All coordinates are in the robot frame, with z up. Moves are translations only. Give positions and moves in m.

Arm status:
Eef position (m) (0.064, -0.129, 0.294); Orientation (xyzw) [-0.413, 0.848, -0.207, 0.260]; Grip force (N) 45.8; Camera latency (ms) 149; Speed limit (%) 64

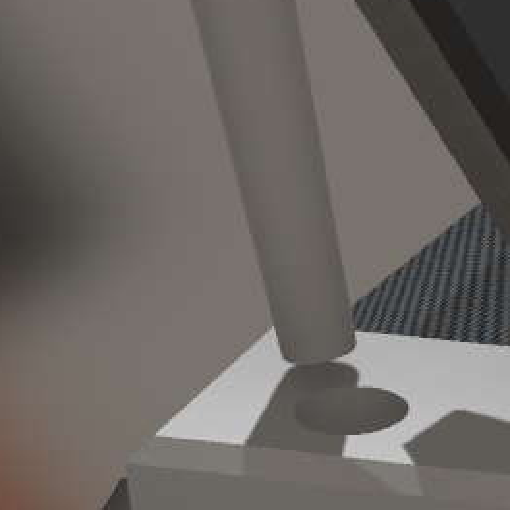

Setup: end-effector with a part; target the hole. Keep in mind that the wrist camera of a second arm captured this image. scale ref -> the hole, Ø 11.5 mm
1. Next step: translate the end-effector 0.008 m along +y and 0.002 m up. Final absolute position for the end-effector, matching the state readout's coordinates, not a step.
(0.064, -0.121, 0.296)
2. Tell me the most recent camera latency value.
149 ms
